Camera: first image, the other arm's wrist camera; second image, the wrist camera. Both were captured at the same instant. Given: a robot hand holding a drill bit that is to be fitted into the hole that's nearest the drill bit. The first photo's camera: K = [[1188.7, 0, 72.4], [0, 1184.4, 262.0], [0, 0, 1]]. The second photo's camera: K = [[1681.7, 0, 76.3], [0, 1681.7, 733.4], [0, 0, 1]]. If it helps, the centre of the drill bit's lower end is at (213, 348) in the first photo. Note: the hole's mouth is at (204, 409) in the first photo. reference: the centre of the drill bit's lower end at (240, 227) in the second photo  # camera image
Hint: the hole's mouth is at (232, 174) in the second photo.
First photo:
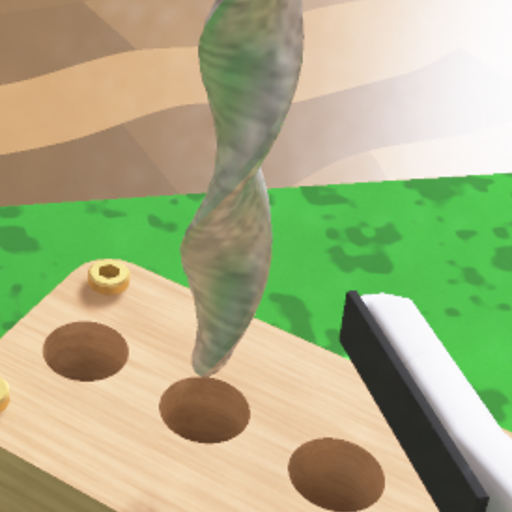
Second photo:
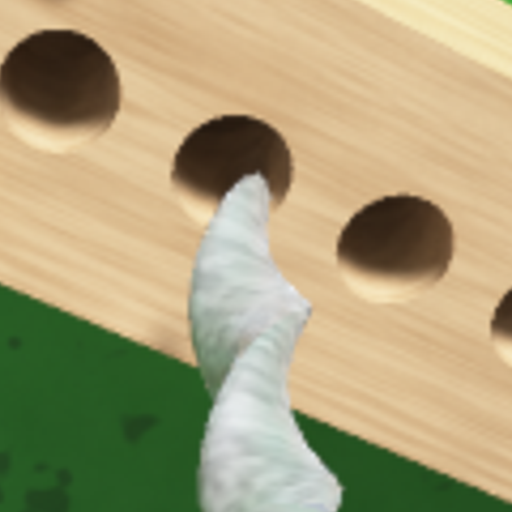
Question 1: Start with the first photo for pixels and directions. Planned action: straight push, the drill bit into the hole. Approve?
Yes. It's lined up and straight, so push it straight in.
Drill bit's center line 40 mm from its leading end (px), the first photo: (247, 71)
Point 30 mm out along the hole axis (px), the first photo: (227, 231)
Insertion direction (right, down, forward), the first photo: [-0.02, 0.77, 0.64]
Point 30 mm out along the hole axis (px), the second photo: (251, 329)
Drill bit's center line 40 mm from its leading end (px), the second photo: (267, 471)
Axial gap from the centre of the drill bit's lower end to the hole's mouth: 11.1 mm
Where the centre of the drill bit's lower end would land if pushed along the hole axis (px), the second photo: (233, 174)
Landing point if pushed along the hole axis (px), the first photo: (205, 409)
